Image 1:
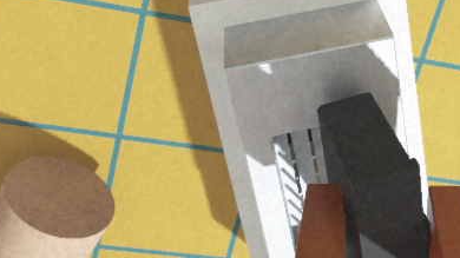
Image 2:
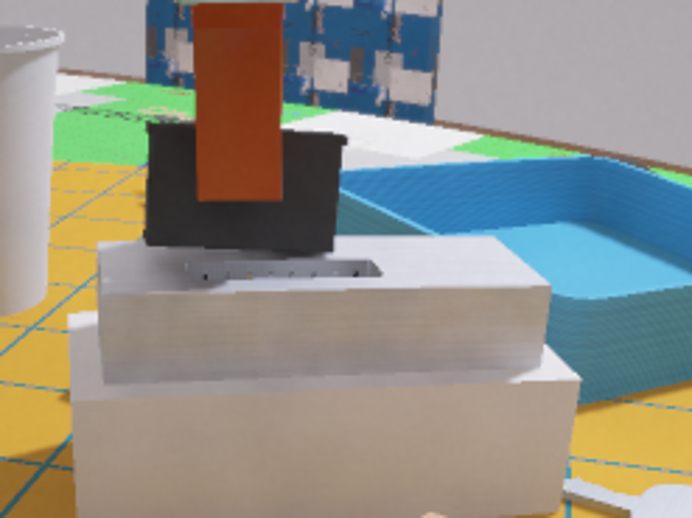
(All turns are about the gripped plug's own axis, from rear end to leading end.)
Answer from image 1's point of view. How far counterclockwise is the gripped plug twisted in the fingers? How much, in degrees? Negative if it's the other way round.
7

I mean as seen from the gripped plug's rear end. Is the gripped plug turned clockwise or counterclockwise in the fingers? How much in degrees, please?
7 degrees counterclockwise

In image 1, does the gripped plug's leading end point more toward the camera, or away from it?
Away

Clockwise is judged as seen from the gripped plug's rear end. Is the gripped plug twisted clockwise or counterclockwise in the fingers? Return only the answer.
Counterclockwise

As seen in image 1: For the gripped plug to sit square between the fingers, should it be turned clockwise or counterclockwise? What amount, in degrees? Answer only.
7 degrees clockwise
